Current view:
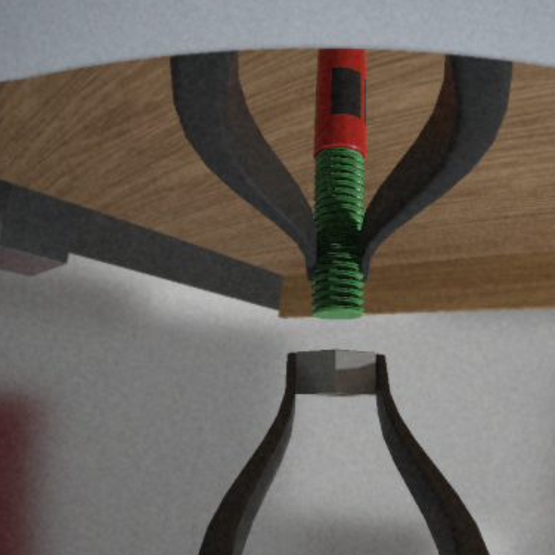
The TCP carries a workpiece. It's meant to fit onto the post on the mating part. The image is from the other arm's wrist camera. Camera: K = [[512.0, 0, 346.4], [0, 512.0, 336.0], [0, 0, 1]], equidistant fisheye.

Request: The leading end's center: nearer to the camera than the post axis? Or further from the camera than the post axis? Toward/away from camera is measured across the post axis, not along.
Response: Further
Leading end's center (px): [336, 354]
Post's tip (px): [337, 315]
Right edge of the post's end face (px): [361, 316]
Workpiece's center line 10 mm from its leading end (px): [335, 384]
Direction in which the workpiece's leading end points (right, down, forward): [0.01, -0.99, 0.15]
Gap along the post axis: 0.92 cm
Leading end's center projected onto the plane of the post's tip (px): [336, 327]
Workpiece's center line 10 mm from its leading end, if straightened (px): [335, 384]
